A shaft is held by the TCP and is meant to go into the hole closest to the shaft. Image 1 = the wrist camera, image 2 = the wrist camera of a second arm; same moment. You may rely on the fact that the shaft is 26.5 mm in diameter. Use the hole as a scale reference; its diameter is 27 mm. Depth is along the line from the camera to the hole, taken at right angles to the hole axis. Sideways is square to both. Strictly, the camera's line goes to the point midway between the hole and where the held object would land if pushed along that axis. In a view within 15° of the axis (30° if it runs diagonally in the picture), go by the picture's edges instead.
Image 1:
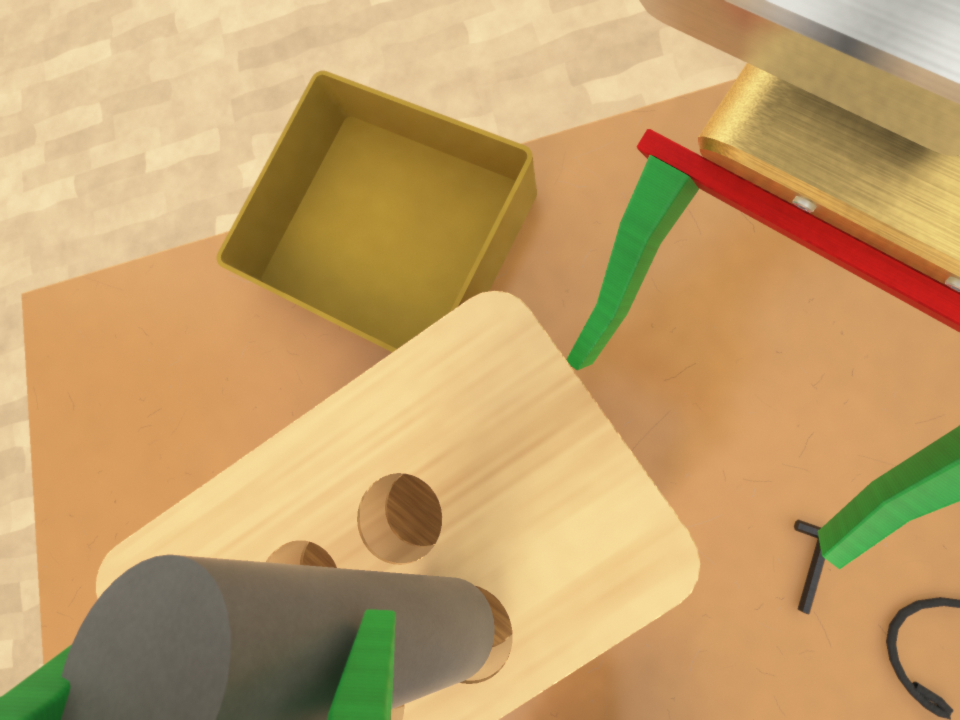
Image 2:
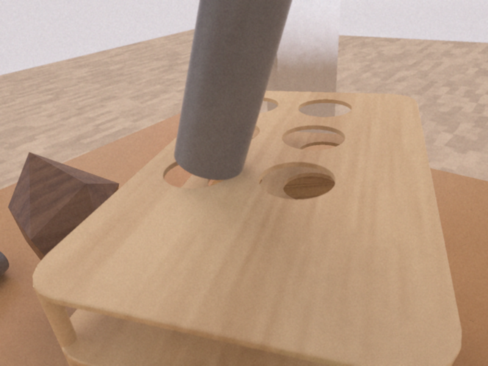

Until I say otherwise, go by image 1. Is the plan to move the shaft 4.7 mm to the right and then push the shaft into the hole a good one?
No. Tilt the shaft's tail end 17° to the right and 8° away from the viewer, pivoting on its tip. Then make that move, and push it straight in.
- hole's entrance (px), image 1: [466, 633]
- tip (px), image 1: [449, 628]
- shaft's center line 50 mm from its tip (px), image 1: [353, 641]
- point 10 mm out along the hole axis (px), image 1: [459, 647]
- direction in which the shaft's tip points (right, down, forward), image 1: [0.33, 0.39, 0.86]
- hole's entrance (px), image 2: [198, 170]
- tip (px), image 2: [209, 158]
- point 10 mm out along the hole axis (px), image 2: [195, 146]
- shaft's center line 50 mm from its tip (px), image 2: [240, 22]
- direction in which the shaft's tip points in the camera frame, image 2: [-0.24, 0.79, 0.57]
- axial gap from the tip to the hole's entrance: 4.4 mm
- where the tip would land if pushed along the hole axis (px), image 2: [210, 169]
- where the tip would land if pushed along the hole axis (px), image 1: [453, 622]

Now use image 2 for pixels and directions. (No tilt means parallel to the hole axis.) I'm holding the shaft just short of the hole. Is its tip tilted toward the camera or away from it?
Away from the camera.

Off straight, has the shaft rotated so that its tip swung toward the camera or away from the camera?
Away from the camera
